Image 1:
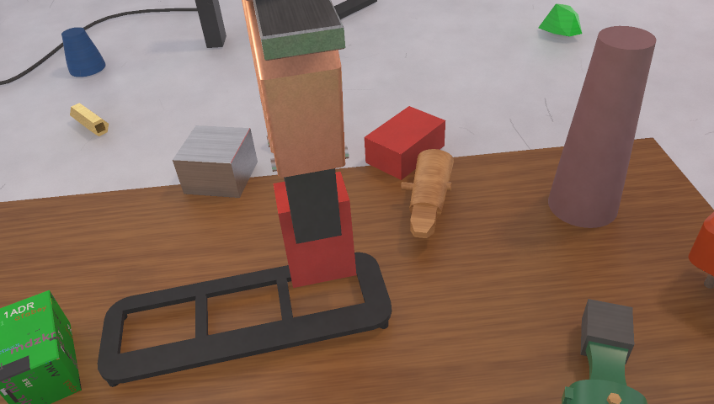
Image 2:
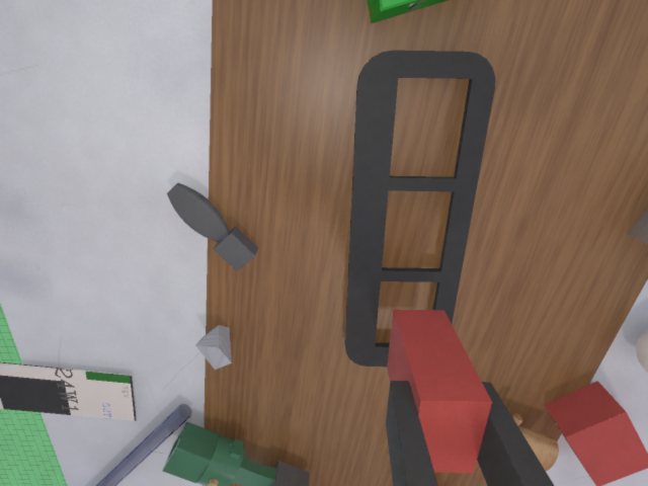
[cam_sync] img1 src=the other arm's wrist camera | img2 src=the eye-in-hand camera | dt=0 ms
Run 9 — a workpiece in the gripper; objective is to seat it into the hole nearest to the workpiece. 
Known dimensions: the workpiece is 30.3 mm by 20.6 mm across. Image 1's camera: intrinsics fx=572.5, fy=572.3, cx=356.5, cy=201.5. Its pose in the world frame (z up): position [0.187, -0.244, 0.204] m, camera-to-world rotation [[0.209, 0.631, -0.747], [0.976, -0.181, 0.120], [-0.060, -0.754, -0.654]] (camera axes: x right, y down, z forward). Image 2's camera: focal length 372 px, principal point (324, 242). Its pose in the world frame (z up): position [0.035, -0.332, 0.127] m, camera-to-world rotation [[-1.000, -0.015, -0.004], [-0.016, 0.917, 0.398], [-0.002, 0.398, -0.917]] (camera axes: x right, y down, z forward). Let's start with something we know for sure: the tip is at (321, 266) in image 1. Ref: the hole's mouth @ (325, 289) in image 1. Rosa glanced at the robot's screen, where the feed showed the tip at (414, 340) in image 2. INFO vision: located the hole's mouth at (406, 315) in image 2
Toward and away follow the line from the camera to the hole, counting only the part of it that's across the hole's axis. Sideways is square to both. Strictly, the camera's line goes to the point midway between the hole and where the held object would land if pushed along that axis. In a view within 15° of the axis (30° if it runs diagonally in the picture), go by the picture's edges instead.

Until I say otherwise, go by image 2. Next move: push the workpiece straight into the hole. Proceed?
Yes. It's lined up and straight, so slide it straight in.
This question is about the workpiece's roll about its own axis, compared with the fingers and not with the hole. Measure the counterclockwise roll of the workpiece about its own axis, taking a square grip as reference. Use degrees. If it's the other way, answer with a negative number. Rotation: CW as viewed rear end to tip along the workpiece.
0
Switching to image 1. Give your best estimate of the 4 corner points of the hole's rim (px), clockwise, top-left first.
(286, 277), (354, 264), (365, 302), (292, 317)
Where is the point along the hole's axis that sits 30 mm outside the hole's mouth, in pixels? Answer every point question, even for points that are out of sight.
(318, 248)
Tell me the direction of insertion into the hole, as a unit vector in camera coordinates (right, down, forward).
[0.06, 0.75, 0.65]
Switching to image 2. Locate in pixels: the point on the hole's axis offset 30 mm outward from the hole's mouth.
(421, 360)
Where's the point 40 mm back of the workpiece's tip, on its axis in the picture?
(442, 419)
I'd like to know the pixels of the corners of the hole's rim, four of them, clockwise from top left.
(380, 281), (439, 282), (429, 347), (374, 346)
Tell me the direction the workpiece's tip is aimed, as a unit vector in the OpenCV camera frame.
[0.00, -0.40, 0.92]
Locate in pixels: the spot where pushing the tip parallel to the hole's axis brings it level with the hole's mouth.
(406, 315)
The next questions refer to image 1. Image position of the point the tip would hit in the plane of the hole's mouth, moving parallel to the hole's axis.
(325, 289)
